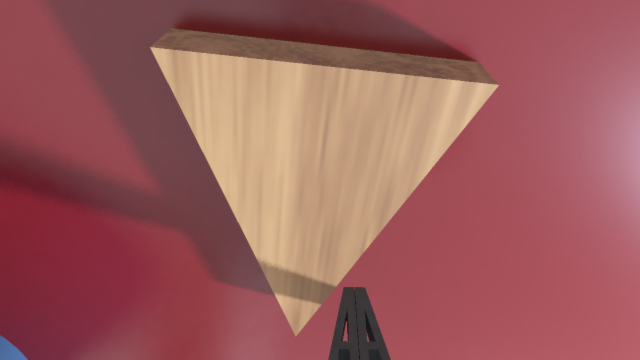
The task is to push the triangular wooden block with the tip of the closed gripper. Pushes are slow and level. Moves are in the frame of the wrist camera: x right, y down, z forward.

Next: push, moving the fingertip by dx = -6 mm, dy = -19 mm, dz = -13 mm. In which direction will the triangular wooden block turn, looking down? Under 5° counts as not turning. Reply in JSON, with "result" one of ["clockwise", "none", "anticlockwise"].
{"result": "clockwise"}

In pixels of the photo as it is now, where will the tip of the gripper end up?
[335, 238]
